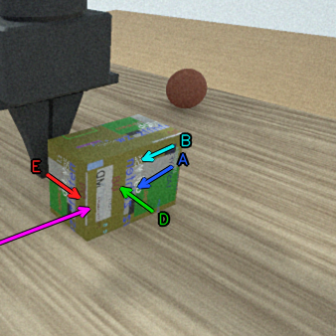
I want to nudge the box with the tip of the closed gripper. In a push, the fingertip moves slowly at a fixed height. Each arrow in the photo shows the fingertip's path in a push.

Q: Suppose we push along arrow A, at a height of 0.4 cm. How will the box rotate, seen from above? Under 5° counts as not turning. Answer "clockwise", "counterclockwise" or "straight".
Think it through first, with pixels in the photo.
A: The push goes from (171, 167) to (139, 186).
In the photo, it goes mostly left.
The center of mass is at (114, 173). Projected to the push's height, it's at (113, 202).
The push's line passes through the center of mass.
Pushing left, through the center of mass, slides it with almost no turn.
Answer: straight
